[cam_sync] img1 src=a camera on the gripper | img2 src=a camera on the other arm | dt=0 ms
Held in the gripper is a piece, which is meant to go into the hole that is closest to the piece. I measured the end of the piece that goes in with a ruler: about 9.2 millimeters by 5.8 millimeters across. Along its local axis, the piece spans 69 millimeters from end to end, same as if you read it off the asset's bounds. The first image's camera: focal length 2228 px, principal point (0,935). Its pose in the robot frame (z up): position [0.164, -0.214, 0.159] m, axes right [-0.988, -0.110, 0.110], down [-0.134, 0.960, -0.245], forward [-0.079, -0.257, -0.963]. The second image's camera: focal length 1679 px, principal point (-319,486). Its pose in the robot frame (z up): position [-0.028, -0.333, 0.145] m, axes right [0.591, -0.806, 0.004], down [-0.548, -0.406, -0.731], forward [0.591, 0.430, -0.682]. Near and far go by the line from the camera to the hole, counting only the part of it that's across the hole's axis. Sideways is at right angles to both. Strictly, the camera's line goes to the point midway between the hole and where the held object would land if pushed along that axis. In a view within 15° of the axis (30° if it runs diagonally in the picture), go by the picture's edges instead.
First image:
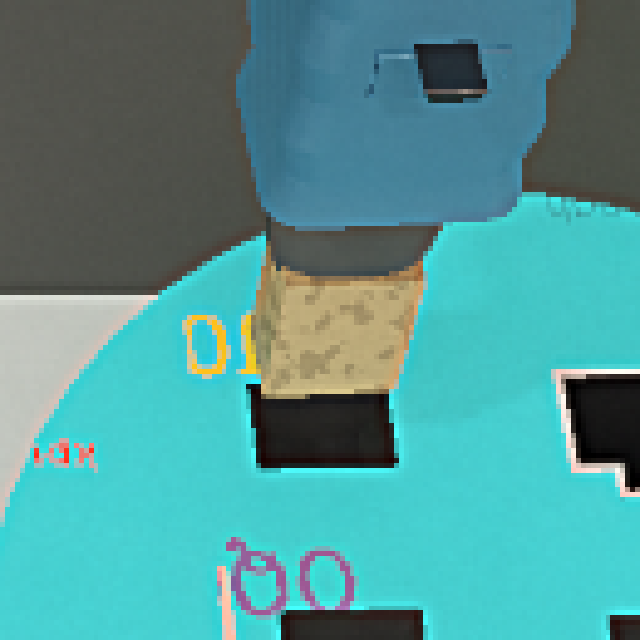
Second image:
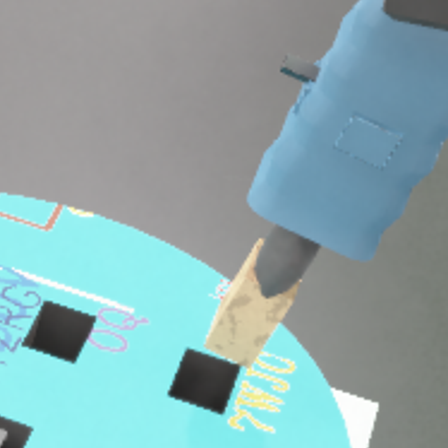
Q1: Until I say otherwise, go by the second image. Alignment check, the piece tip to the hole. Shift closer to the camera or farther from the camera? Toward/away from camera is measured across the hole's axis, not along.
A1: Closer
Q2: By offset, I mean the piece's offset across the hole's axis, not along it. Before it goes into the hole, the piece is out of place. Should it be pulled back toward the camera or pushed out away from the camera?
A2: Pulled back
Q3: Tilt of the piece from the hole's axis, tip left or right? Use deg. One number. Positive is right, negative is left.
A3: -9
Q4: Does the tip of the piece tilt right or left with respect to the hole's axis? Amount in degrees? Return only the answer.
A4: 9° left
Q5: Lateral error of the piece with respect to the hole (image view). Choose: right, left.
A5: Right
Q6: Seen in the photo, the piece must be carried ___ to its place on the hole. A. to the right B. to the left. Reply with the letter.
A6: B
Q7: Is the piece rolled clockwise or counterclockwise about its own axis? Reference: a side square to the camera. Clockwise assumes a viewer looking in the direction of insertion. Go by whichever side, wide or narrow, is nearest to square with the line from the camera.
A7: Counterclockwise
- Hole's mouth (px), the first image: (322,425)
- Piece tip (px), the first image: (321,362)
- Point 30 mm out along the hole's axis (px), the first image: (446,152)
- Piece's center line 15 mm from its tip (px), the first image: (361,198)
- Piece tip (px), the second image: (232,338)
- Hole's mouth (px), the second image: (204,380)
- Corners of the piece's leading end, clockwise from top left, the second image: (218,308), (261,329), (247,369), (203,347)
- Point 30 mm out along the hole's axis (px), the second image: (286,167)
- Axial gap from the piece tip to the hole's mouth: 6.0 mm
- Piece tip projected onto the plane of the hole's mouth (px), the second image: (217,377)
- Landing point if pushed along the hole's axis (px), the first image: (300,410)
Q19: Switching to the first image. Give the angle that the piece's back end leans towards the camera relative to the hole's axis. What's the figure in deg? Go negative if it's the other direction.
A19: -7
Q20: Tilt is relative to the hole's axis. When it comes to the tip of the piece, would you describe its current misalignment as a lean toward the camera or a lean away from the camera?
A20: Toward
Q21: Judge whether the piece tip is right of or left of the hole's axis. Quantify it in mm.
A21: 1.9 mm left
